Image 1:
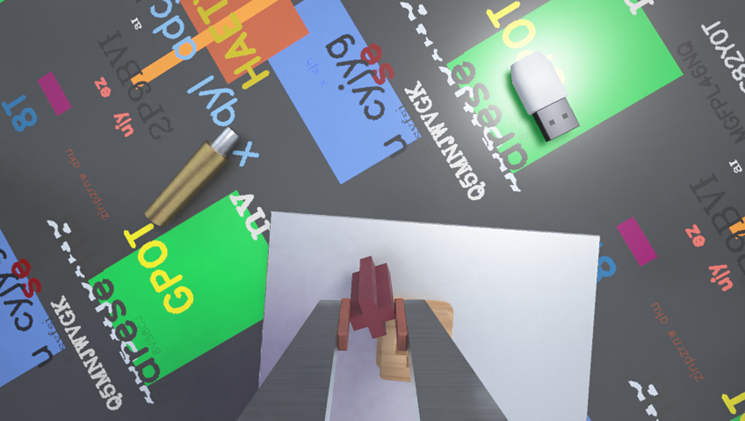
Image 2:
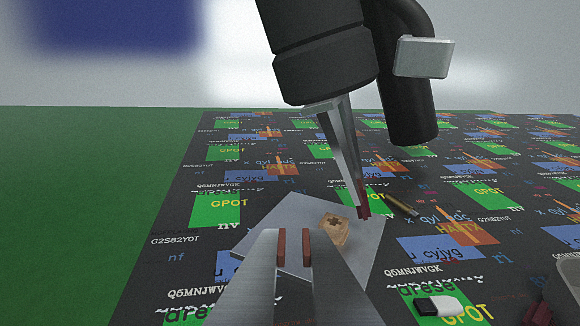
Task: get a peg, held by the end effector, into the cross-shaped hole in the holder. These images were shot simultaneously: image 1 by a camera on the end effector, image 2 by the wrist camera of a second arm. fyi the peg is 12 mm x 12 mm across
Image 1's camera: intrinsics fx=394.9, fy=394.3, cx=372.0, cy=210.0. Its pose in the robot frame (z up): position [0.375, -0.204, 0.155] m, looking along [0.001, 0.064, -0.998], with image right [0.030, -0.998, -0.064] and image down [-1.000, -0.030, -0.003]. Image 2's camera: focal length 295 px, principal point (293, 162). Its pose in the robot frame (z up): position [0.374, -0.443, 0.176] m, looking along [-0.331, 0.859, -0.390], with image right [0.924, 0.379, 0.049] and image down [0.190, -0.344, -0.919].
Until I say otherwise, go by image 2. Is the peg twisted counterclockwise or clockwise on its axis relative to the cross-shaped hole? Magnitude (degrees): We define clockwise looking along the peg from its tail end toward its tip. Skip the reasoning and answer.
counterclockwise, 22 degrees
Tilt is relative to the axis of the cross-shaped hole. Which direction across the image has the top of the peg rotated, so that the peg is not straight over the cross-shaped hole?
Left
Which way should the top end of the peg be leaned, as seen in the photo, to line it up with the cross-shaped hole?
Right
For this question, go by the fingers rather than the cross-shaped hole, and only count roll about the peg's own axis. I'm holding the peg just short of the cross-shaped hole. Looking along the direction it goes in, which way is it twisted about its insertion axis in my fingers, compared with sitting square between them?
Counterclockwise
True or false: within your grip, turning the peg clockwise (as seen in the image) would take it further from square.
False
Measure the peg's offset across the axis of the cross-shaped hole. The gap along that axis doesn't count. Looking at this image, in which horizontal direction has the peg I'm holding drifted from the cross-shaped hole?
To the right.
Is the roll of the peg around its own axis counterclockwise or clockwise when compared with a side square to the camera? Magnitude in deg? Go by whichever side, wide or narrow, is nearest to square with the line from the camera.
Hard to tell from this view: probably between 1 degree clockwise and 32 degrees counterclockwise. A closer look or another angle would help.
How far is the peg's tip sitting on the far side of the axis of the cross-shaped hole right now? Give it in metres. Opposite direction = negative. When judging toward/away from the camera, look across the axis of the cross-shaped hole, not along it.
0.012
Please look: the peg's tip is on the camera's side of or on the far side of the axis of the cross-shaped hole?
far side
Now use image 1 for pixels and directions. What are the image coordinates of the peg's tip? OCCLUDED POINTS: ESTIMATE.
(371, 273)
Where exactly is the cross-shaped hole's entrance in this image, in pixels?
(416, 348)
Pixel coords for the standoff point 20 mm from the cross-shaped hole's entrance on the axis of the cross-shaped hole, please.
(419, 372)
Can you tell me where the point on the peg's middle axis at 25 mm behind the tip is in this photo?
(372, 314)
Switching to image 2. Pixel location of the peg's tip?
(364, 216)
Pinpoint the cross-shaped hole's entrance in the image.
(334, 220)
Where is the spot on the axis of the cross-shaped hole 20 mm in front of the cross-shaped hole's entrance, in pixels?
(336, 202)
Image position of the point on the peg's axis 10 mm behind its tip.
(362, 207)
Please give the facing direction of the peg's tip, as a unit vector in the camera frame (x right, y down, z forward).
[0.26, 0.90, 0.35]
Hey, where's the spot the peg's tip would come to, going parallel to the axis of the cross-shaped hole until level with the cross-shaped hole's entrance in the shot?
(364, 219)
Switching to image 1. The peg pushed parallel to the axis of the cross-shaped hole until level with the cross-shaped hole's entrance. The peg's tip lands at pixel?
(371, 271)
